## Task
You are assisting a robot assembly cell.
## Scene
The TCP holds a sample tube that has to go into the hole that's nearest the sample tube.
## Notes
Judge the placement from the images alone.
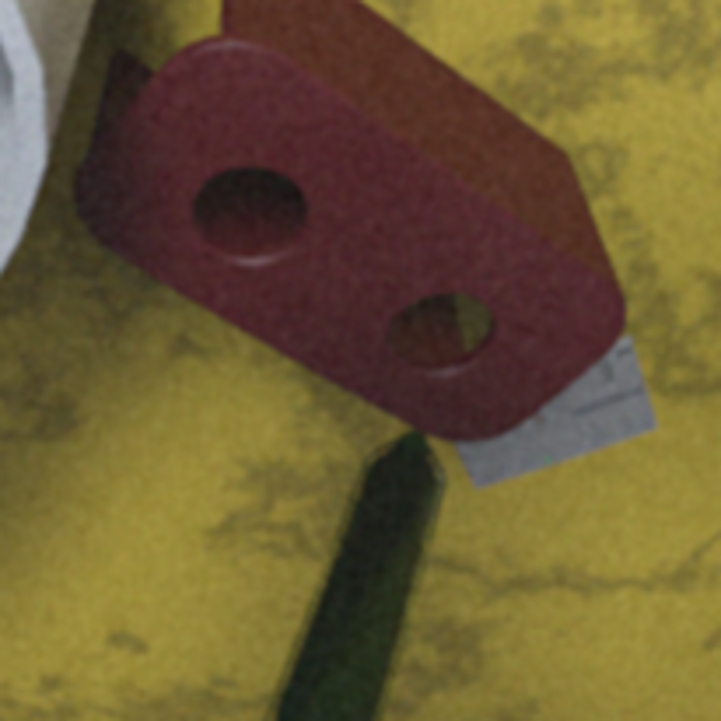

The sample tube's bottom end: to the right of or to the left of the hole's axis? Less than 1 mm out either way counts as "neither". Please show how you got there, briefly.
Tip at x=415, y=438, hole at x=442, y=335
Gap along the axis ≈ 16.7 mm
Pushed straight in, it lands at x=403, y=352
Its miss has a component of 41.1 px to the left
Scale that way ≈ 7.21 px/mm
Offset = 41.1 / 7.21 = 5.7 mm
Answer: left
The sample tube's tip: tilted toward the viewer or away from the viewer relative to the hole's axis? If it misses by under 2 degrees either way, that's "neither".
away
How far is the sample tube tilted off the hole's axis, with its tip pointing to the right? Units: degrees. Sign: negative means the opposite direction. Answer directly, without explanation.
13
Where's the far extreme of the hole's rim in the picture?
x=447, y=372
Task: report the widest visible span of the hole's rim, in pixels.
106
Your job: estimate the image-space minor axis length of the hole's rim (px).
76
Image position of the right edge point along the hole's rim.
x=494, y=326
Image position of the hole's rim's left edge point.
x=389, y=344
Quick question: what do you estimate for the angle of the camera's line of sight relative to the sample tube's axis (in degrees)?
34
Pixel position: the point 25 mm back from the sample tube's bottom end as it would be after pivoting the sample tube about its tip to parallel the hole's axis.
x=435, y=590
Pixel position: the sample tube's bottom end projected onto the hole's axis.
x=457, y=420
